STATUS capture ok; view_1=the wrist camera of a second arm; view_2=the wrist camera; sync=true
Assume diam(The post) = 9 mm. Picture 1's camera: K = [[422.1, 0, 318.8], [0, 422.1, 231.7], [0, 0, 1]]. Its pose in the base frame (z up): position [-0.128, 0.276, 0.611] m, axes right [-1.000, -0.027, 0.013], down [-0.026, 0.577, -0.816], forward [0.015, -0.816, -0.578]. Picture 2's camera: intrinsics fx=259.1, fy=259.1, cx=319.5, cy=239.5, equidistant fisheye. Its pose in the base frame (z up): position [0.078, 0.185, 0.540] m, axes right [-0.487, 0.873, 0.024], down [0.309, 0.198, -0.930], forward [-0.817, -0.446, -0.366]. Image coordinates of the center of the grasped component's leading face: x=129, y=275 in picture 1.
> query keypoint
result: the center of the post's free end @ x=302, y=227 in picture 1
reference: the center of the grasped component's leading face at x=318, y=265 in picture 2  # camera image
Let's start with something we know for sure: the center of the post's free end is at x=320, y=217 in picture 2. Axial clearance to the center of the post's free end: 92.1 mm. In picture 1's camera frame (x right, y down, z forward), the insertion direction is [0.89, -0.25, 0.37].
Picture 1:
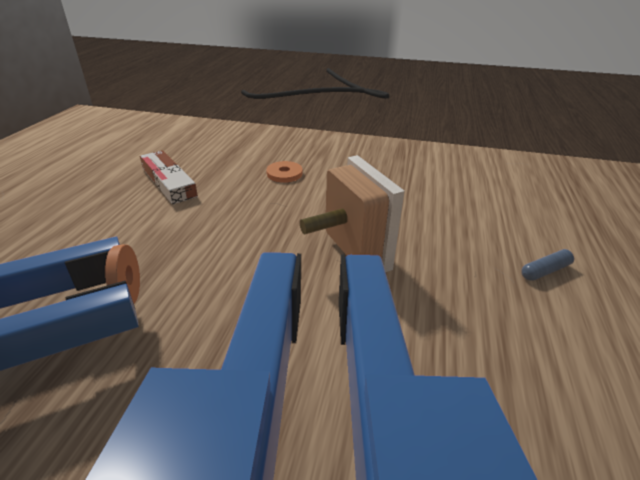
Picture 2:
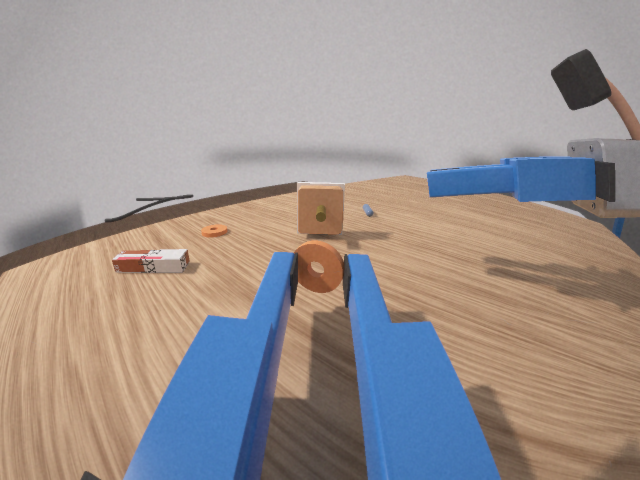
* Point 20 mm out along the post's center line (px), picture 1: x=269, y=236
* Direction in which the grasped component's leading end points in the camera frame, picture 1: [0.99, -0.10, 0.09]
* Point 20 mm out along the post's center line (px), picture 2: x=320, y=224
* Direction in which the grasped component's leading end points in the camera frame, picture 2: [0.35, -0.37, 0.86]
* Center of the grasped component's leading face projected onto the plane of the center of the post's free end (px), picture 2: x=320, y=217
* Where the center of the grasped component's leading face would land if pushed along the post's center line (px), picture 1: x=302, y=228

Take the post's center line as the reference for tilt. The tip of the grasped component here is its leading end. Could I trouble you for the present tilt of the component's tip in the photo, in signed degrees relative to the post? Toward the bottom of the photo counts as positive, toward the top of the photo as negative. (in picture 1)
+10°

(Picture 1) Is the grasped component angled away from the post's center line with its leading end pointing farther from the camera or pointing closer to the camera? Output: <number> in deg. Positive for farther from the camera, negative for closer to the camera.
-17

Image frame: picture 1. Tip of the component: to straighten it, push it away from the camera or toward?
Away
